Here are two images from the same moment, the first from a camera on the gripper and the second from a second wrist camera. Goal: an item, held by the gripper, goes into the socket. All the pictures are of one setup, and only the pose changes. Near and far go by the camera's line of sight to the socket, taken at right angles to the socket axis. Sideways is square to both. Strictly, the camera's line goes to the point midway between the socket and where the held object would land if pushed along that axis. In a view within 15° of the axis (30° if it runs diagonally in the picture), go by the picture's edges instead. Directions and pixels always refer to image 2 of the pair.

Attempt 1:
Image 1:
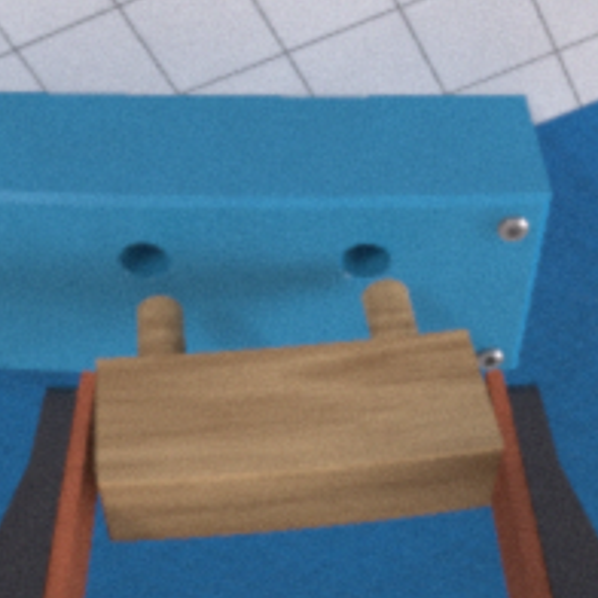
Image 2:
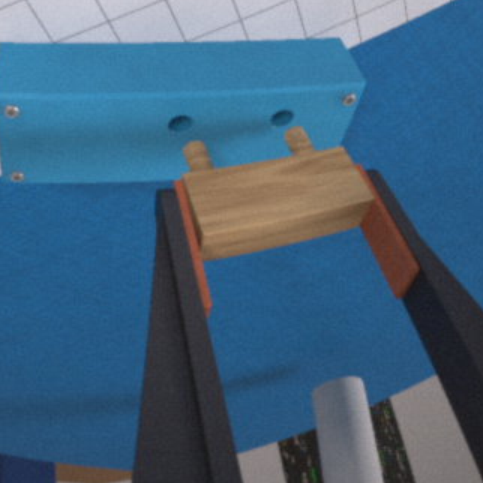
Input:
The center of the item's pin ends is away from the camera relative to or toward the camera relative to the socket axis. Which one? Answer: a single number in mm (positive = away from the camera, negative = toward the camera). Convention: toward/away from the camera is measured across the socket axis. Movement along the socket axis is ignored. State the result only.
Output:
2.6
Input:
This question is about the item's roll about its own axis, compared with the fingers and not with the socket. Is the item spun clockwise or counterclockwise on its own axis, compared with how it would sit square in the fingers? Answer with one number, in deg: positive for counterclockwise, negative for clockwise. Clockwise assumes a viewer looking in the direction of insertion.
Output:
0
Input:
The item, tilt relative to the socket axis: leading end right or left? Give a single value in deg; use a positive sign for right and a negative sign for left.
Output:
-6

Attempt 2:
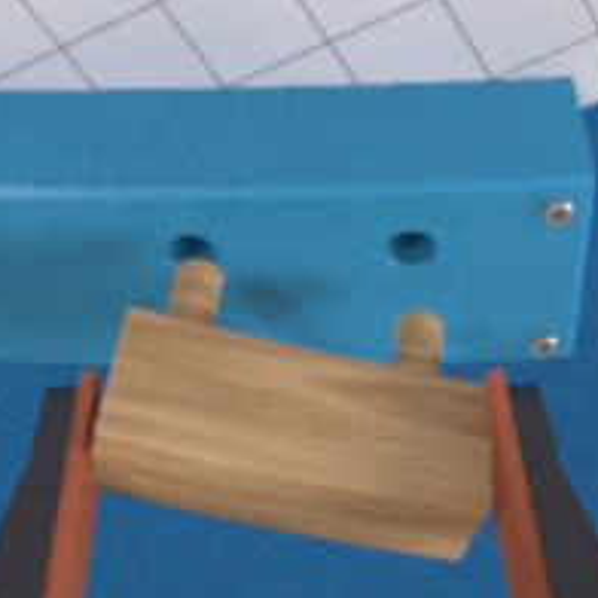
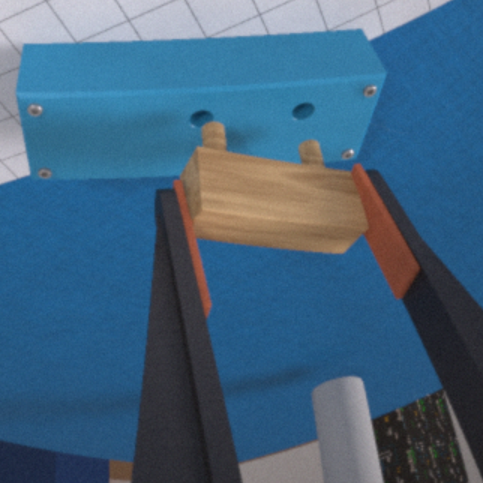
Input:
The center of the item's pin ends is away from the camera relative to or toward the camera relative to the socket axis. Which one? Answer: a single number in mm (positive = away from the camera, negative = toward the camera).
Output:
2.4
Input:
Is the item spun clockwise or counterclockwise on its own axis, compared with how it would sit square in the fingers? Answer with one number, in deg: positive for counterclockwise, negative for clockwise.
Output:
-12
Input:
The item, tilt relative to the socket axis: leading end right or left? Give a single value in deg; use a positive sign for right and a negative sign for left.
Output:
3

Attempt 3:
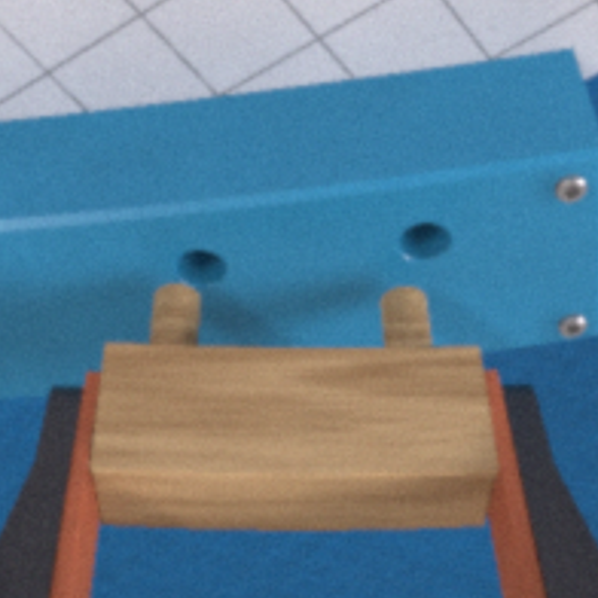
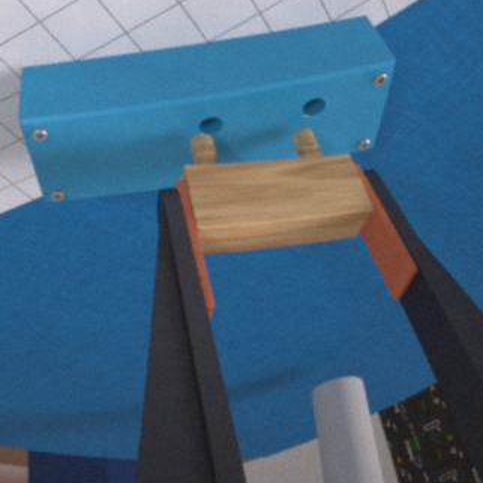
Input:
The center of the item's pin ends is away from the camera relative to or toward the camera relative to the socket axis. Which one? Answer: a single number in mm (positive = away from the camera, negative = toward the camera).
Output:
3.5
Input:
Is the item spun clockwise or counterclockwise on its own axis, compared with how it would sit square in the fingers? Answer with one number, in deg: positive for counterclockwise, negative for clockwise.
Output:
-1
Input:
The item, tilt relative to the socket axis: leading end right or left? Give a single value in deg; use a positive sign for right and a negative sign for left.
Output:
0
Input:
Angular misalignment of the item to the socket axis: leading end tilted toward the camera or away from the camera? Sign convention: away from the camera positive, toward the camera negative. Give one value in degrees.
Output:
0

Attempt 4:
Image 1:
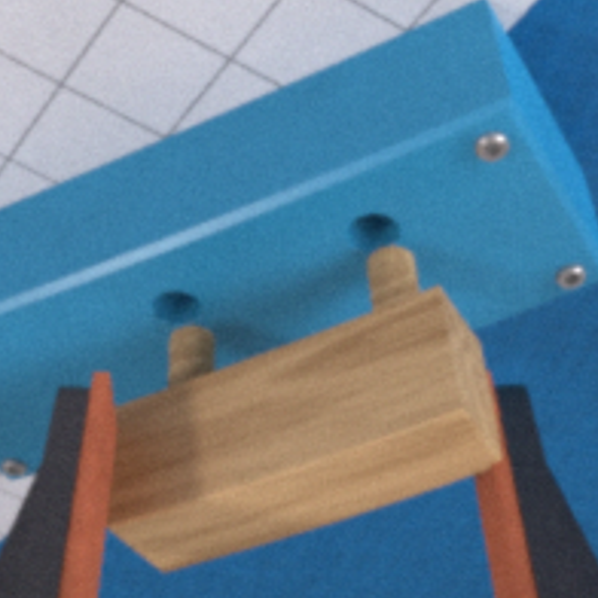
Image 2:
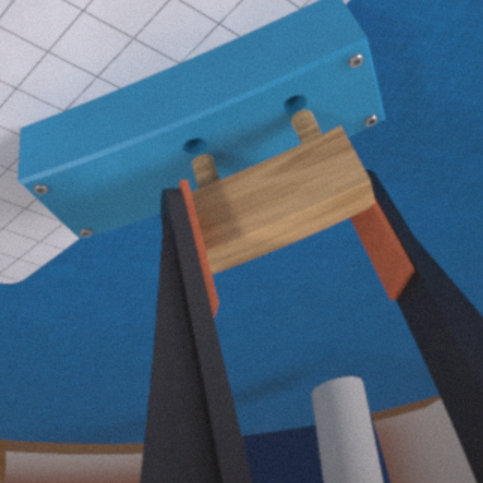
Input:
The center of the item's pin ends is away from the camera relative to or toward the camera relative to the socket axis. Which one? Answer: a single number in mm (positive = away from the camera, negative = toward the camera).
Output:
4.3
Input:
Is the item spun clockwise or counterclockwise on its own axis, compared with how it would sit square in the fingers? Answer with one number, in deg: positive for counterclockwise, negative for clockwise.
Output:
29
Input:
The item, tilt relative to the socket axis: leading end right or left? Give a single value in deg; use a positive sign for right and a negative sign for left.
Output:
-2
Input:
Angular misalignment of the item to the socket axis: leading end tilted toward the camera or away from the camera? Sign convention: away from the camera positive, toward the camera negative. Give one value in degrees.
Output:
1

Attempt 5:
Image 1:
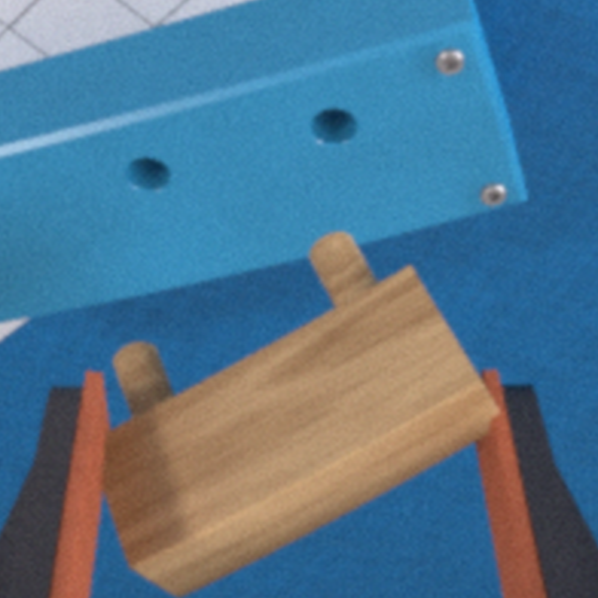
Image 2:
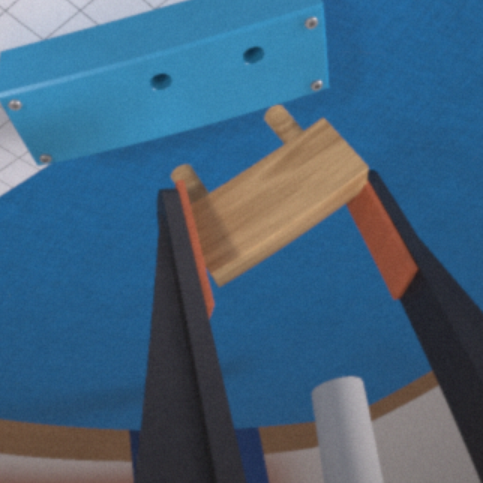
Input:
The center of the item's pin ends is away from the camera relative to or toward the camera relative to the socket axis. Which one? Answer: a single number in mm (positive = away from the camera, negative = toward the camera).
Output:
0.0
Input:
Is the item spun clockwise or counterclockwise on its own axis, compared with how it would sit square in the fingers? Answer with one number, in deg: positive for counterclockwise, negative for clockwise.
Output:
23
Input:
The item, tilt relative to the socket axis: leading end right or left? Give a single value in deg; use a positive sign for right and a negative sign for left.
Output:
-18
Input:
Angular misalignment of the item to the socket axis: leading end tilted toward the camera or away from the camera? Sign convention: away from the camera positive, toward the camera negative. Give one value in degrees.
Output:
-9

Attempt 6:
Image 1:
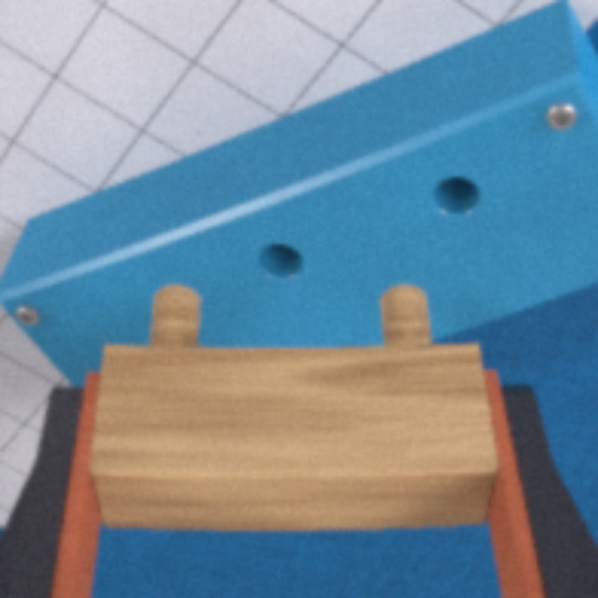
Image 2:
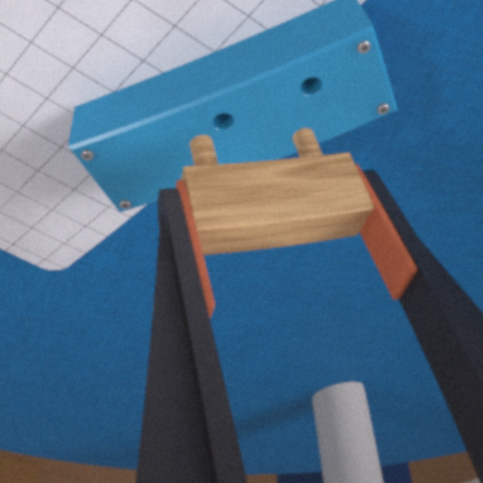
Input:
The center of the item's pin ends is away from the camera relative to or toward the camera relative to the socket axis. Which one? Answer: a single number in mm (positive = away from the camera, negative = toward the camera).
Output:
-9.0
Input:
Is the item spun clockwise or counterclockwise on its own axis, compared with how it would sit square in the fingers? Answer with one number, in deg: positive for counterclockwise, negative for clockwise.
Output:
0
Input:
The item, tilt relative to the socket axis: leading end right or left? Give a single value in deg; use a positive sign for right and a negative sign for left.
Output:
-5
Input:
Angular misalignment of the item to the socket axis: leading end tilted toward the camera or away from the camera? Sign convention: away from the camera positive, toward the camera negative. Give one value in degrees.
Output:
-7
